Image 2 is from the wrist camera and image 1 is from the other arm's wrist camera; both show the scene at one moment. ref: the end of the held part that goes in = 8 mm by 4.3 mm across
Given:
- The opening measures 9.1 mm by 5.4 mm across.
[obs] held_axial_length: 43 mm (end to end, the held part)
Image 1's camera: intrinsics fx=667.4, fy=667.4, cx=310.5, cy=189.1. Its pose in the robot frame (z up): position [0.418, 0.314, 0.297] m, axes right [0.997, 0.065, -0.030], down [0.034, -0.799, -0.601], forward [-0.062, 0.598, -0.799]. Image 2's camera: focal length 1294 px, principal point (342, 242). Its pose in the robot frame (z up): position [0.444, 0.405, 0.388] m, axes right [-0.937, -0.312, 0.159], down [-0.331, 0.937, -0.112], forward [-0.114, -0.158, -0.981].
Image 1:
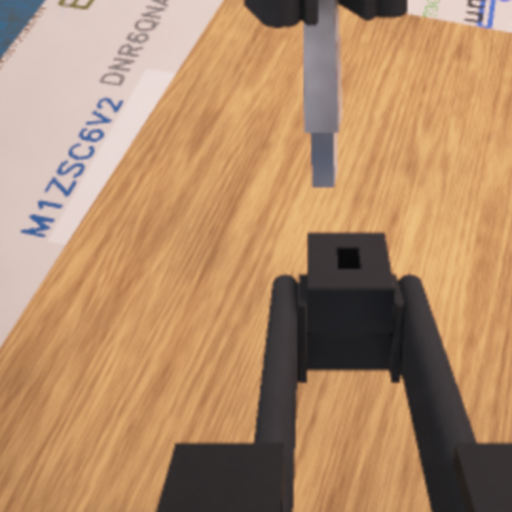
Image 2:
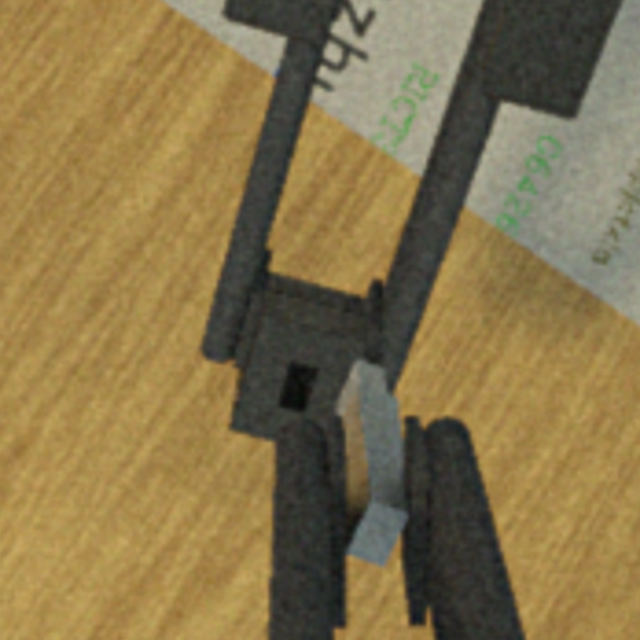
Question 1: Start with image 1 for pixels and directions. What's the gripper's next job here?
Turn the held part 6 degrees counterclockwise, as seen from its rear end. Shift the held part 5.4 mm right and 15.0 mm away from the camera. Then slide it straight in.
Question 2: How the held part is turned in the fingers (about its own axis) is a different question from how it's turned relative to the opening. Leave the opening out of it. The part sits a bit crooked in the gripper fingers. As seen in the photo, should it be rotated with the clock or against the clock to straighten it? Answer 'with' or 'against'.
against
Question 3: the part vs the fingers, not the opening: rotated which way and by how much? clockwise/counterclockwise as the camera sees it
clockwise, 22°
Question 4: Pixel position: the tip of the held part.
(325, 179)
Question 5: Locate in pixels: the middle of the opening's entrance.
(348, 257)
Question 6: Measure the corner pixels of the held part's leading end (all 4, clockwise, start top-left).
(316, 170), (336, 170), (334, 188), (312, 187)
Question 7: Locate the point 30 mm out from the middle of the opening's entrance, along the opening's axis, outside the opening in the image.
(352, 141)
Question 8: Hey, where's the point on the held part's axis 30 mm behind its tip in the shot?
(321, 24)
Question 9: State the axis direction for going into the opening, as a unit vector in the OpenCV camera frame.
[0.00, 0.88, 0.48]
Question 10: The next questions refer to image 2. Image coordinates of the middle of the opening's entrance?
(297, 387)
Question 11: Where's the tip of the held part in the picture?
(359, 385)
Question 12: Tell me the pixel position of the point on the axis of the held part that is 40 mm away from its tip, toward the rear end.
(376, 522)
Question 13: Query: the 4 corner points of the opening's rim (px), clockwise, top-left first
(290, 360), (319, 368), (305, 414), (276, 406)
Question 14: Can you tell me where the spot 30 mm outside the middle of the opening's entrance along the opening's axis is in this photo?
(294, 464)
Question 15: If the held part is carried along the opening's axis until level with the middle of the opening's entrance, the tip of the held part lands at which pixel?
(355, 320)
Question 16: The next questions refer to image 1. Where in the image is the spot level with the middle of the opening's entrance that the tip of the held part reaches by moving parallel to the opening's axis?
(323, 296)
